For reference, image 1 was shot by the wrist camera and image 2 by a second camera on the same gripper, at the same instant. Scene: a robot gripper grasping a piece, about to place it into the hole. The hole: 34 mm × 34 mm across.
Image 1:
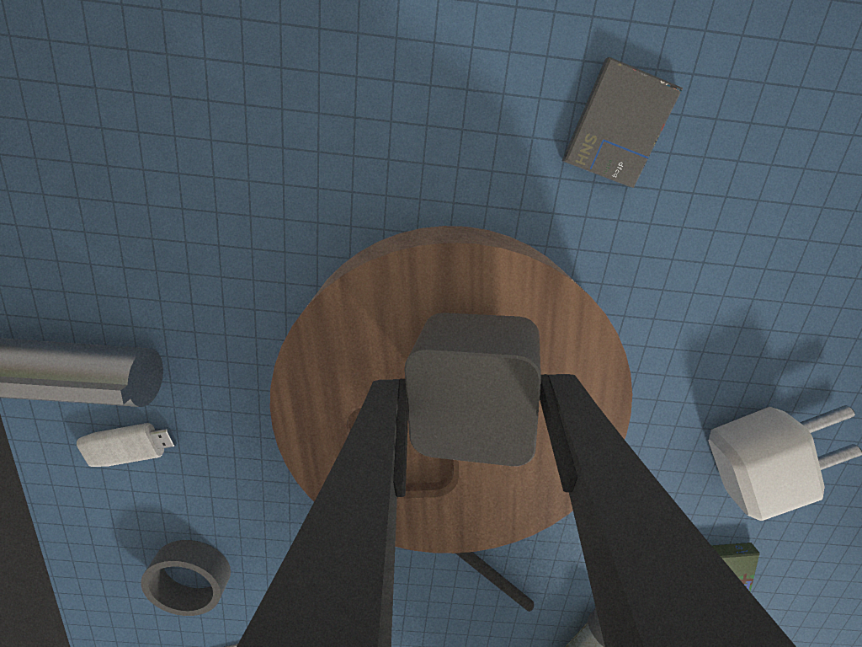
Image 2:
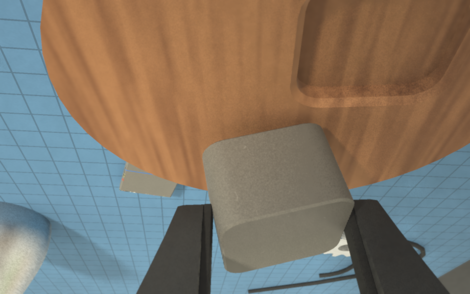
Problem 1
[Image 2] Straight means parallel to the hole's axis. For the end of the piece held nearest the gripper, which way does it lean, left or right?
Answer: right
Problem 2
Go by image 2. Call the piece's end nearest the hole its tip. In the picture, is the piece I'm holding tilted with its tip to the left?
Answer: Yes
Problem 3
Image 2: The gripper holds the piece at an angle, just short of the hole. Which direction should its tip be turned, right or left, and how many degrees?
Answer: Right, 12.4 degrees
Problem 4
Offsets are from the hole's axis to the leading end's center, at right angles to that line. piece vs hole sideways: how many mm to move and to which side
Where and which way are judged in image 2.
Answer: 31.3 mm, right
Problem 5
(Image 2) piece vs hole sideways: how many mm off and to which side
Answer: 31.3 mm, left
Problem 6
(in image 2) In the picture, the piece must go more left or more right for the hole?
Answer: More right
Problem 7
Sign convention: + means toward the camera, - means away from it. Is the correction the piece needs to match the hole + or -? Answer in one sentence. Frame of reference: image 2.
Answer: The correction is +.
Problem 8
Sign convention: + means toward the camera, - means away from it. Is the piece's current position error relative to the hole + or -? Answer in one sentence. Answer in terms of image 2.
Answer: The error is -.
